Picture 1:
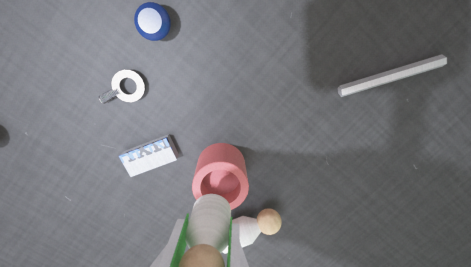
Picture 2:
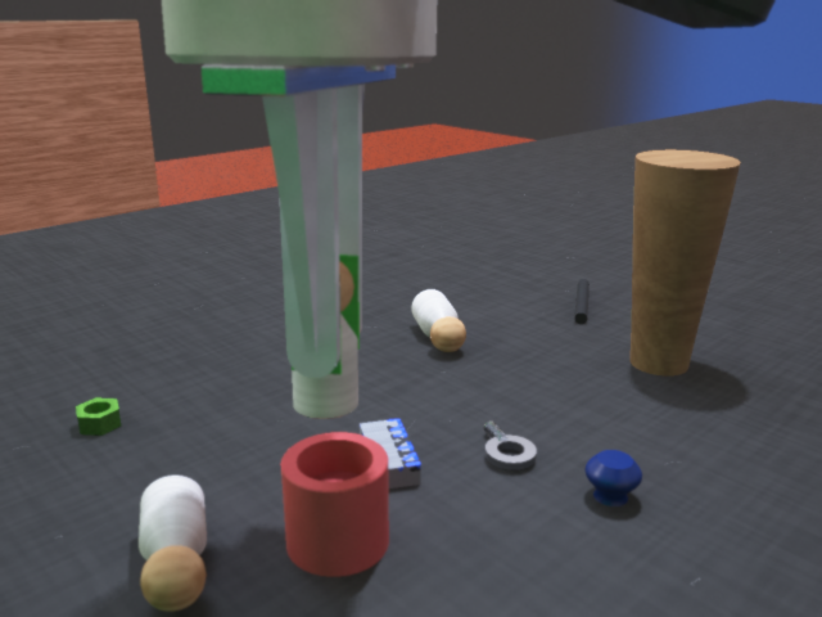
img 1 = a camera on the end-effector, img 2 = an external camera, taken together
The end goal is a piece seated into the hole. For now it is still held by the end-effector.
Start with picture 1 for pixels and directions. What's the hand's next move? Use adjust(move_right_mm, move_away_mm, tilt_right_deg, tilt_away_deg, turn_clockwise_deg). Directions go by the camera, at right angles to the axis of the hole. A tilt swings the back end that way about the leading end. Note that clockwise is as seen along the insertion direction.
adjust(3.9, -3.5, 3, 0, 0)
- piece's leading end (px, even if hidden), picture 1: (212, 209)
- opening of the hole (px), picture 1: (220, 187)
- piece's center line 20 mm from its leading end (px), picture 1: (207, 236)
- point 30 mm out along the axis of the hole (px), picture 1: (219, 220)
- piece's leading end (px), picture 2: (325, 404)
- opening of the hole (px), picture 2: (334, 459)
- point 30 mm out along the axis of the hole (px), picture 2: (331, 373)
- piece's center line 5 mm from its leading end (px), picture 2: (325, 390)
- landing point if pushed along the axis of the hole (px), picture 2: (327, 451)
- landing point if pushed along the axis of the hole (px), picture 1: (213, 192)
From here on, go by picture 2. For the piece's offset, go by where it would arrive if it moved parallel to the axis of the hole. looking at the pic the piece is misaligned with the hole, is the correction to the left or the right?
to the right
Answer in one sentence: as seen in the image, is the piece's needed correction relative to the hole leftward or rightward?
Its needed correction is rightward.
